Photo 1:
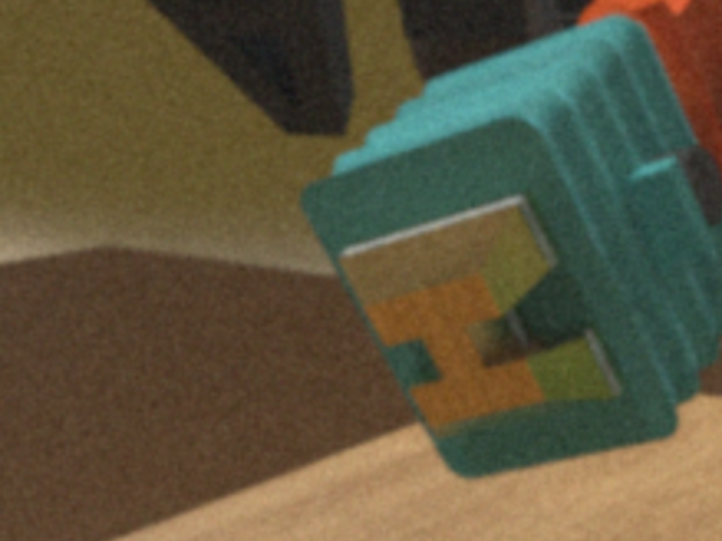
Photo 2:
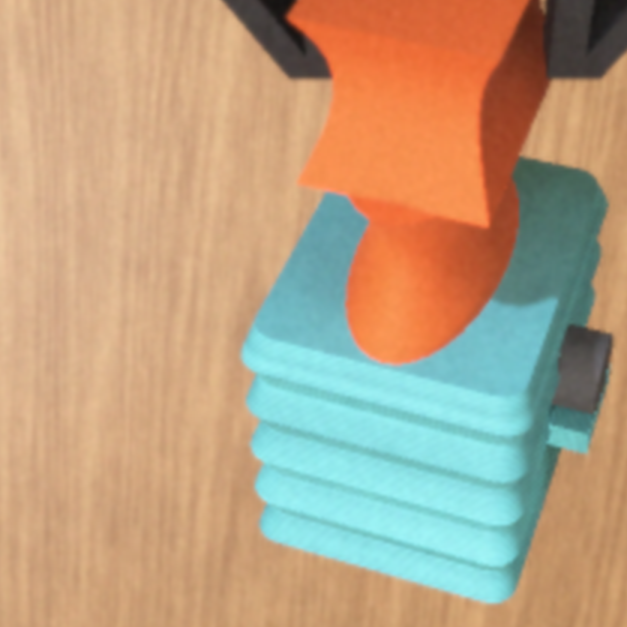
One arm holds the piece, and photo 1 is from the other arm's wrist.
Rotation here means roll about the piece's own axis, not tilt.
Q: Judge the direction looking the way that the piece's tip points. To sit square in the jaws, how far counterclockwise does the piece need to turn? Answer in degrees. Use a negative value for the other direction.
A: +19
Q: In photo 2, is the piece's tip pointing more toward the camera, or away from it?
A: away
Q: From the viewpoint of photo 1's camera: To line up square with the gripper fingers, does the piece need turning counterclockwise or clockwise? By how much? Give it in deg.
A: clockwise, 19°
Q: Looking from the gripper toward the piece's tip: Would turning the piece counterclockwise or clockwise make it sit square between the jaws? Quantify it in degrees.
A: counterclockwise, 19°
